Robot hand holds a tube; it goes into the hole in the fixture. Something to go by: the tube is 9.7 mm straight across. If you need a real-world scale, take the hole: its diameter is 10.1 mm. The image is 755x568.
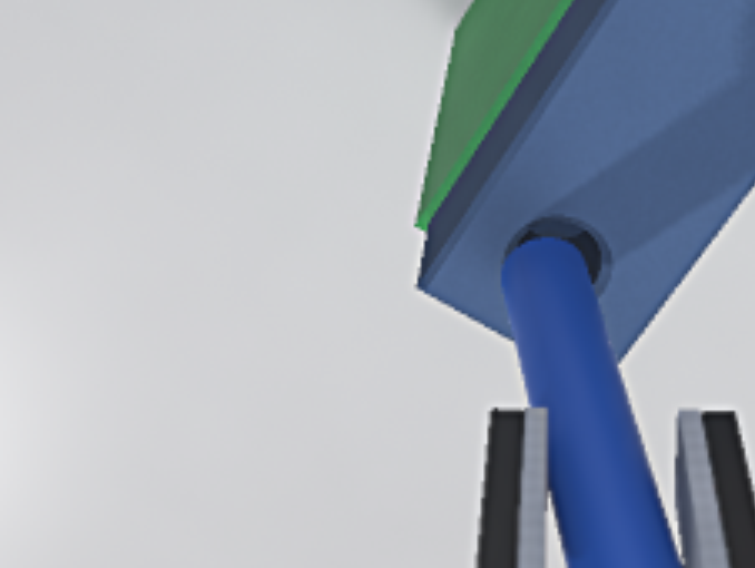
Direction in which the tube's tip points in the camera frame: [-0.10, -0.56, 0.82]
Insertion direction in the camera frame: [0.06, -0.46, 0.89]
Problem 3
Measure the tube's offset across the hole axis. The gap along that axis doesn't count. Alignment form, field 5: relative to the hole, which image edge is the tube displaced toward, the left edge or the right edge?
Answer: Left edge
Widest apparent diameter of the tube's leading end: 86 px
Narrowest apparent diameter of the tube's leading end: 71 px
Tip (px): [543, 274]
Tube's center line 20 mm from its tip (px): [573, 382]
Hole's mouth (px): [557, 265]
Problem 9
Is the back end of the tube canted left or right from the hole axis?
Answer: Right
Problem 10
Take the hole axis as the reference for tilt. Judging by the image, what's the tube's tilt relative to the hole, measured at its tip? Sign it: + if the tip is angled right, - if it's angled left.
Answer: -9.2°
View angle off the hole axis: 26.0 deg
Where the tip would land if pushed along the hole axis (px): [543, 265]
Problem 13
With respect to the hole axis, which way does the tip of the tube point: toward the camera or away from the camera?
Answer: Toward
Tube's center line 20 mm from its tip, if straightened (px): [541, 363]
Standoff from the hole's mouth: 2 mm
